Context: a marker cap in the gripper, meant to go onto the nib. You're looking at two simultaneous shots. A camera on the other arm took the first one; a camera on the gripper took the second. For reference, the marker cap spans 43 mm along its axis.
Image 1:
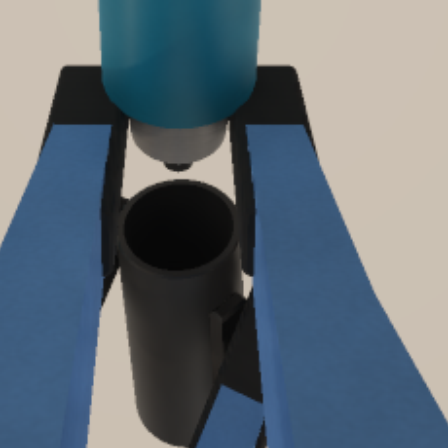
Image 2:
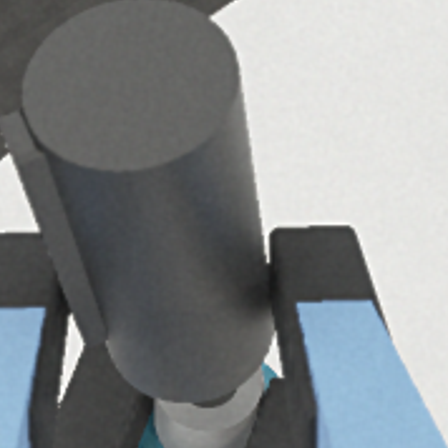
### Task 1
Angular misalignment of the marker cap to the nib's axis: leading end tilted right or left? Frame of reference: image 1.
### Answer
Left
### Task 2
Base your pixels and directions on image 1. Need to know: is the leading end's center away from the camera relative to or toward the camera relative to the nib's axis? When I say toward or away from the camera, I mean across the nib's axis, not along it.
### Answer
Toward
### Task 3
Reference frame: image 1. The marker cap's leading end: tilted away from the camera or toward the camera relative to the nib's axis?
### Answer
Away
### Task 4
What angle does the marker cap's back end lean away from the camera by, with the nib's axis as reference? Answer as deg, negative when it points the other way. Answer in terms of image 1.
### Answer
-1.7
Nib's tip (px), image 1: [178, 160]
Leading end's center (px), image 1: [178, 225]
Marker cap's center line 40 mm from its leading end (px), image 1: [189, 384]
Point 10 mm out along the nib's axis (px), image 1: [177, 206]
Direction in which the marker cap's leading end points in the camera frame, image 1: [-0.03, -0.80, -0.59]
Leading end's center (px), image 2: [190, 325]
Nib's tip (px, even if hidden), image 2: [206, 354]
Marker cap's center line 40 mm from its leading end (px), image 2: [136, 104]
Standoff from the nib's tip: 1.11 cm
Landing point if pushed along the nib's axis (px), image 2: [195, 372]
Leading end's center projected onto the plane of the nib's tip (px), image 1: [179, 174]
